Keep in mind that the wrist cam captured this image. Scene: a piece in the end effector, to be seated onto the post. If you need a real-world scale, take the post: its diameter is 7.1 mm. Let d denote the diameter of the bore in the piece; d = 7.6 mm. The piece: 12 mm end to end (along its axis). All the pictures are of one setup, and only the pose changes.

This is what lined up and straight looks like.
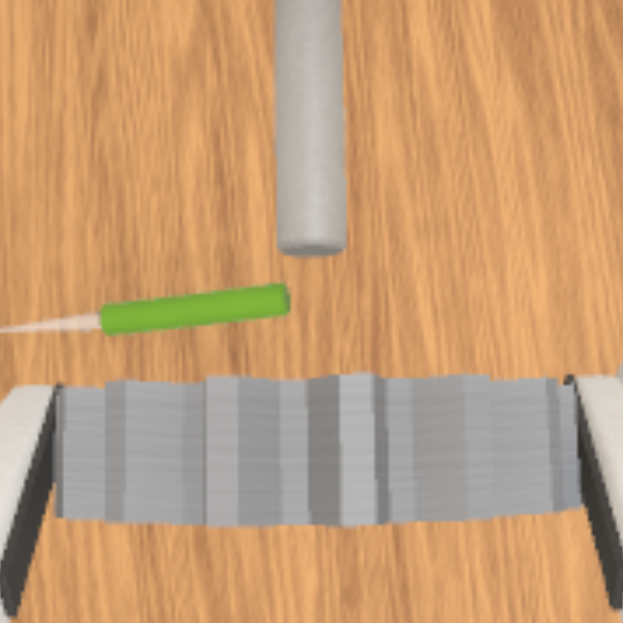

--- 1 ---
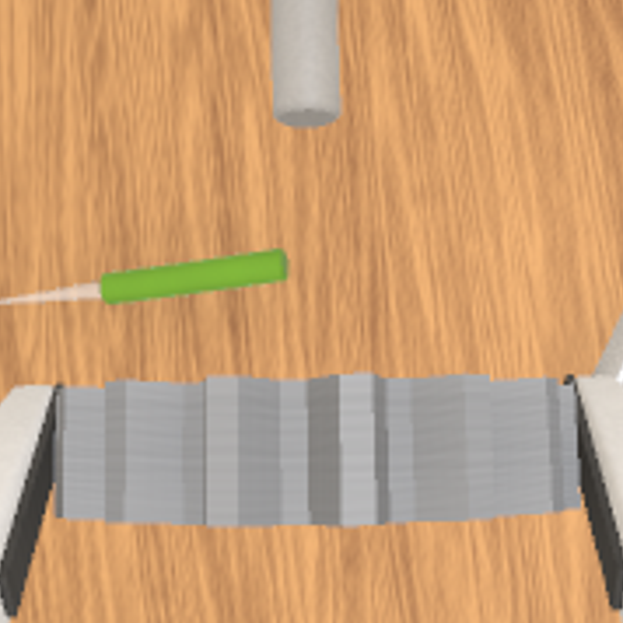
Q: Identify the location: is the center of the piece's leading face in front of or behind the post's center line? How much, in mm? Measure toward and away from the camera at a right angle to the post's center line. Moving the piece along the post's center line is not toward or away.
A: 0.1 mm behind

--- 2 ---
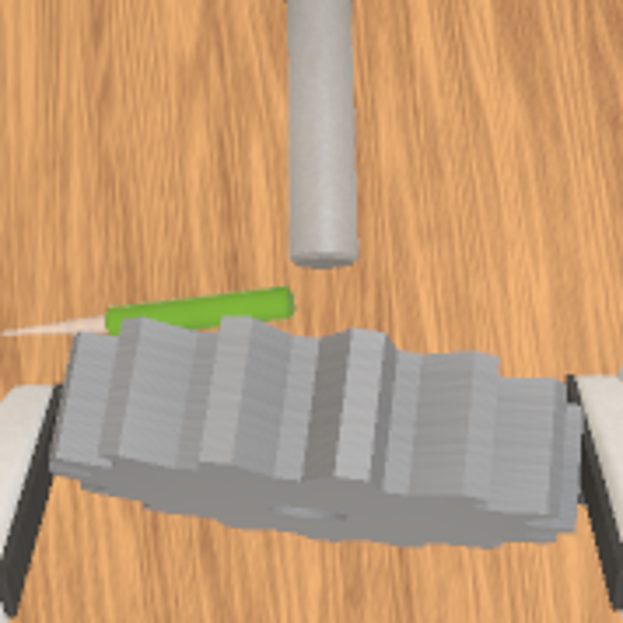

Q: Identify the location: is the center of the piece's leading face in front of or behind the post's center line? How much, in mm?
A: 4.3 mm in front

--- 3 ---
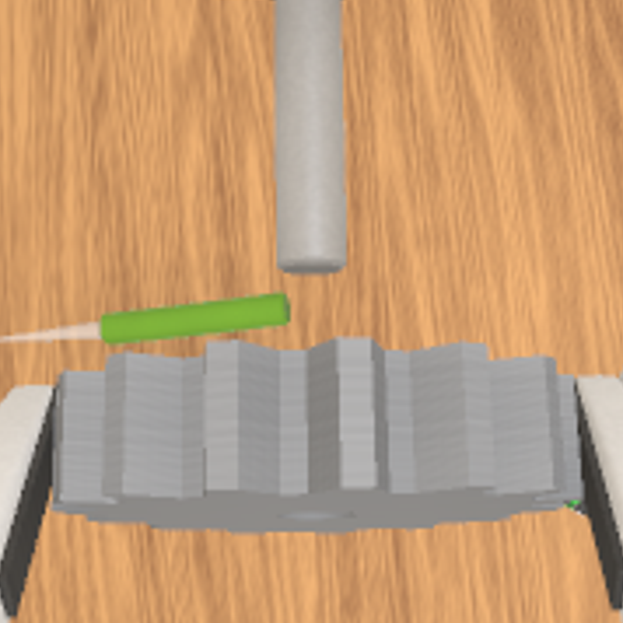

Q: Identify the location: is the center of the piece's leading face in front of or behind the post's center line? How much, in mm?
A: 0.2 mm in front

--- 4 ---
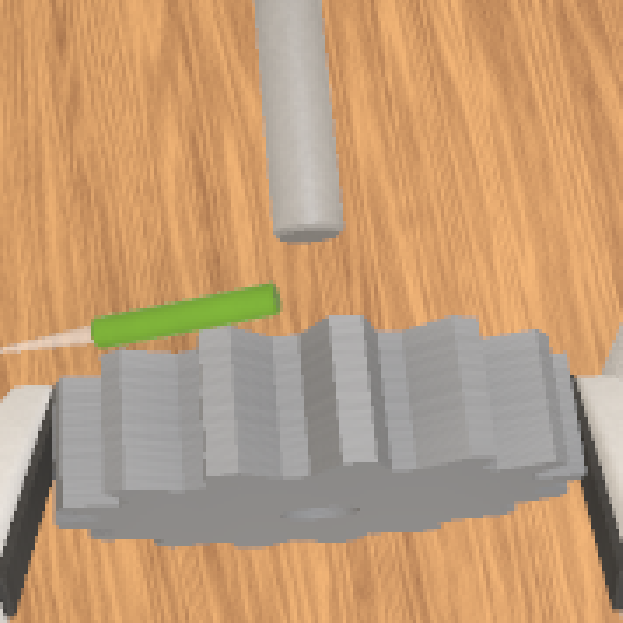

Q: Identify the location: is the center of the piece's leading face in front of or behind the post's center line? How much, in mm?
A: 1.2 mm behind

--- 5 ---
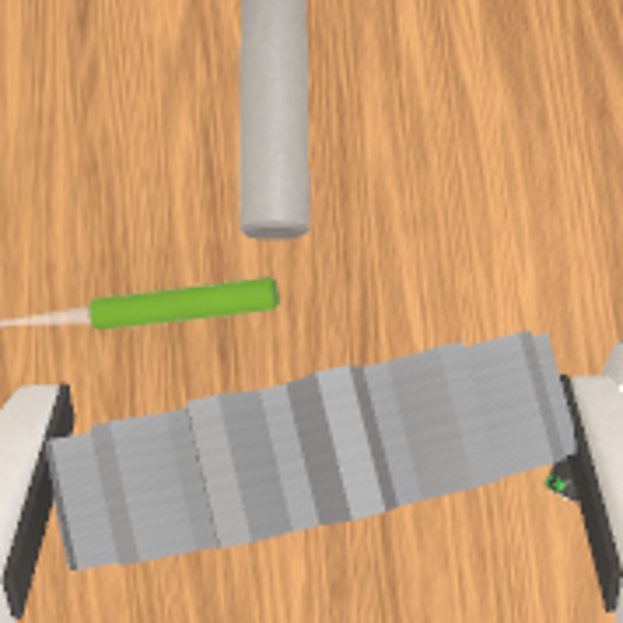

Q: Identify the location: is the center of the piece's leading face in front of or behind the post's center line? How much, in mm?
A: 0.7 mm in front

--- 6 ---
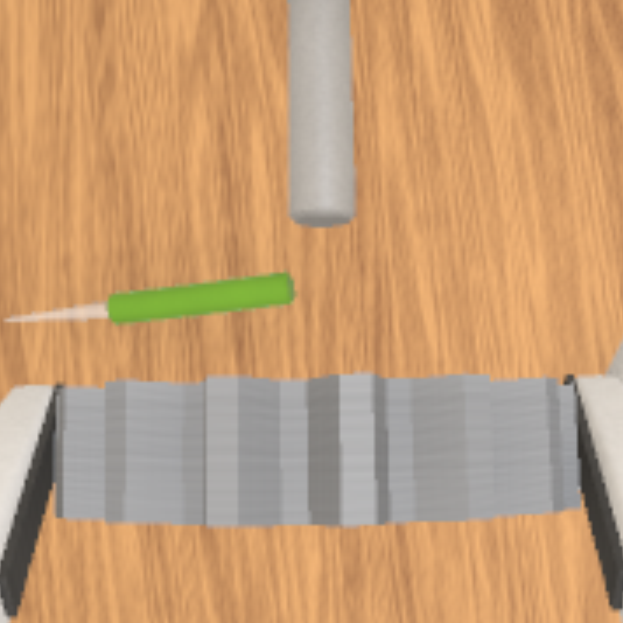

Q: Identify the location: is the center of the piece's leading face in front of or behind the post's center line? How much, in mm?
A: 7.7 mm in front

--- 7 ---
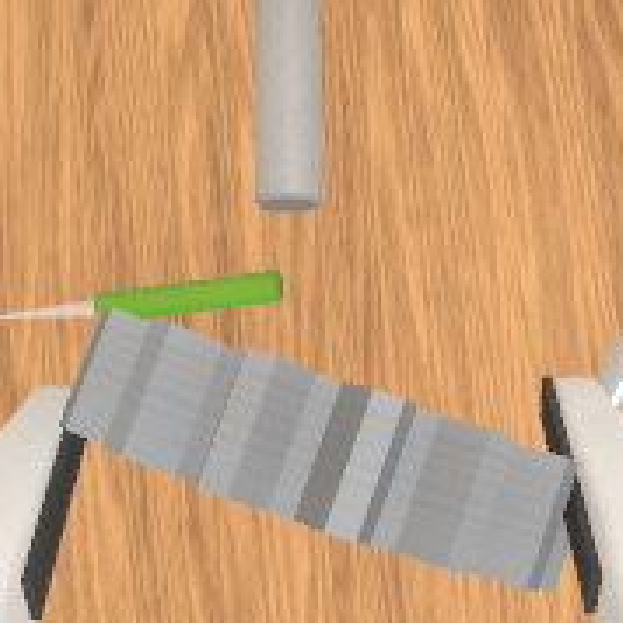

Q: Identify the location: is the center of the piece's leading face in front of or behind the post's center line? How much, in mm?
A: 3.2 mm in front
